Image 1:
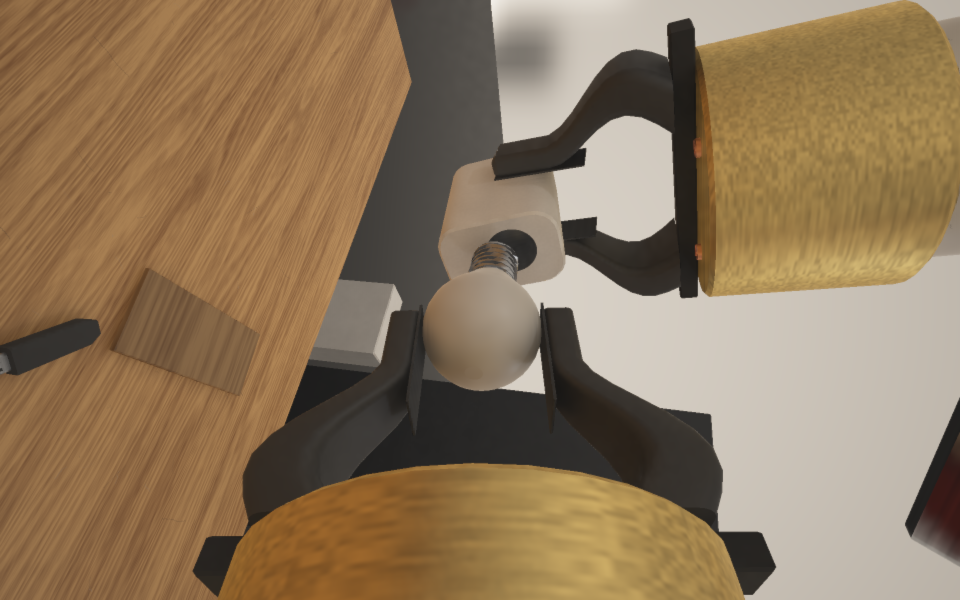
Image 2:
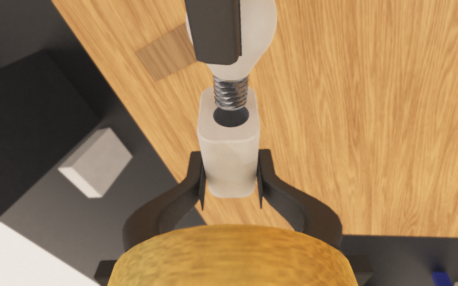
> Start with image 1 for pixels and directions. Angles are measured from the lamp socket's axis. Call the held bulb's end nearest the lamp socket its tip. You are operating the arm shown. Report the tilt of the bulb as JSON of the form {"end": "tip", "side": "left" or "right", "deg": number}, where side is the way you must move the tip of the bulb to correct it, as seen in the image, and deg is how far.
{"end": "tip", "side": "left", "deg": 4}

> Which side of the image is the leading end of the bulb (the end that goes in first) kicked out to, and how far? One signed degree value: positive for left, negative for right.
-4°

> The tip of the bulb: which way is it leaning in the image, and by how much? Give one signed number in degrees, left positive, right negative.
-4°

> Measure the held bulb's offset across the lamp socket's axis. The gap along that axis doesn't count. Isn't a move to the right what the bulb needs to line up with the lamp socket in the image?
Yes

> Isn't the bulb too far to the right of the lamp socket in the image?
No

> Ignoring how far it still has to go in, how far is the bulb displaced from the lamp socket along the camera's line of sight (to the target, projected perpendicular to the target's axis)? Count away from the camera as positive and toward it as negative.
+1.4 mm

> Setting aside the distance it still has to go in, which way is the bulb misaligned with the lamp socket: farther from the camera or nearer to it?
Farther

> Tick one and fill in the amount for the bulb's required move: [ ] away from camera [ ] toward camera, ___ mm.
Toward camera, 1.4 mm
